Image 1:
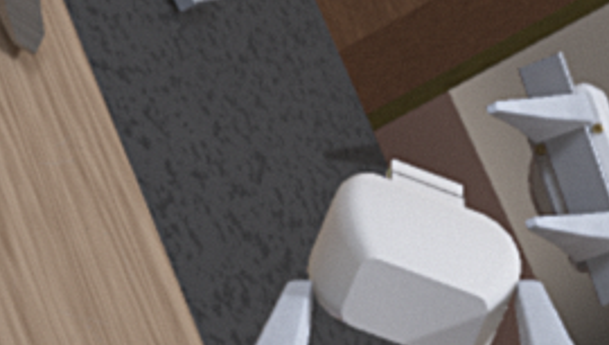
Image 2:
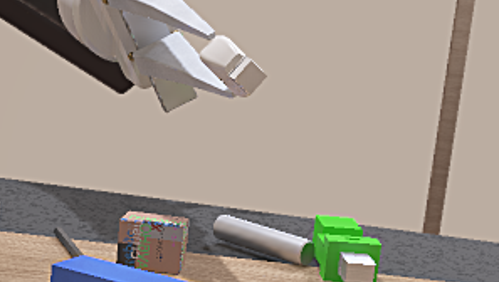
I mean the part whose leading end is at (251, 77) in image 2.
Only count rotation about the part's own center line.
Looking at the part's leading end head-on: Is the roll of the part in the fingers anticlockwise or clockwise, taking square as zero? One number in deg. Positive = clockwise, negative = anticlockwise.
-22
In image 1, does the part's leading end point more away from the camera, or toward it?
Away
